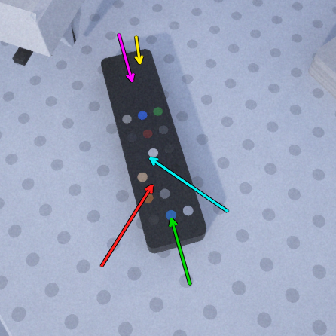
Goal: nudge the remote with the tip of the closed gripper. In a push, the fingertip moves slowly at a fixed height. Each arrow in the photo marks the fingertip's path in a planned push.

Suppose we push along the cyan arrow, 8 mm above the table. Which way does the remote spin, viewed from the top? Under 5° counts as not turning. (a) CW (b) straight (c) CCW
a
